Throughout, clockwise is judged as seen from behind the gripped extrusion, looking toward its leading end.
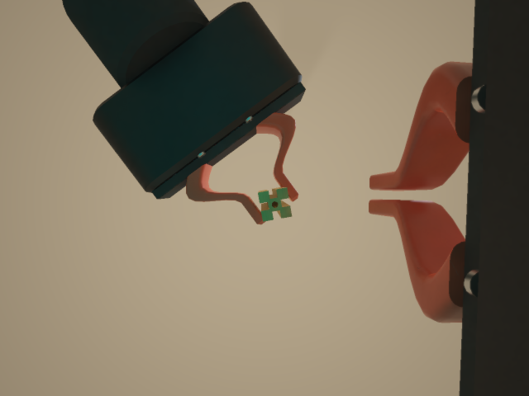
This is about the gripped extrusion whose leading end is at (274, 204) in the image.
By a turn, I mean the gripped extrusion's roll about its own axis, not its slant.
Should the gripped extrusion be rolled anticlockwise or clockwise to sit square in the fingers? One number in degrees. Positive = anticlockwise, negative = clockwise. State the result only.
-26.1

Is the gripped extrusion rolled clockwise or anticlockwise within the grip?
Anticlockwise
